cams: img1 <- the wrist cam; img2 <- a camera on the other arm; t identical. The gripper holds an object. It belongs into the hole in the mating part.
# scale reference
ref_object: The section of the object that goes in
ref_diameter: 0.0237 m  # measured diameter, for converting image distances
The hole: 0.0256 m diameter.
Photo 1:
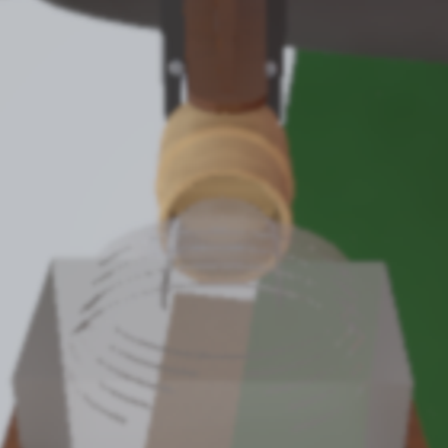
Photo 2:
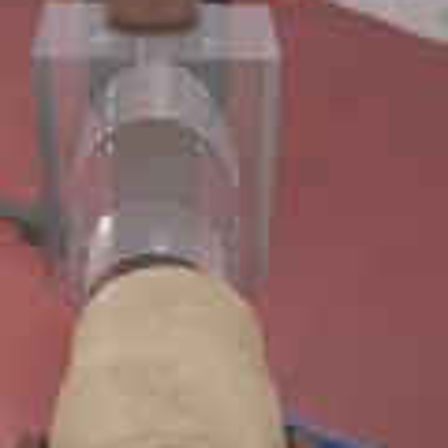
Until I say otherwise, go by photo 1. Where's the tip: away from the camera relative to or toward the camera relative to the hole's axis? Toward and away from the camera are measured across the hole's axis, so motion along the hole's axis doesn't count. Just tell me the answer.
toward

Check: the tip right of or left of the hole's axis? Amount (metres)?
left, 0.0004 m
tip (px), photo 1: (223, 244)
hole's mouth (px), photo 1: (225, 230)
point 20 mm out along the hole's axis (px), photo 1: (226, 278)
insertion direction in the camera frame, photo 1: [-0.05, -0.54, 0.84]
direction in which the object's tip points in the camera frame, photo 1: [-0.02, -0.54, 0.84]
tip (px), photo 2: (155, 311)
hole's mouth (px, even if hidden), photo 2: (168, 346)
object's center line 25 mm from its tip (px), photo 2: (156, 236)
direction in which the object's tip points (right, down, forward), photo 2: [0.05, 0.57, -0.82]
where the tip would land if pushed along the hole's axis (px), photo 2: (154, 344)
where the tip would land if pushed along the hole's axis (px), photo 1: (223, 222)
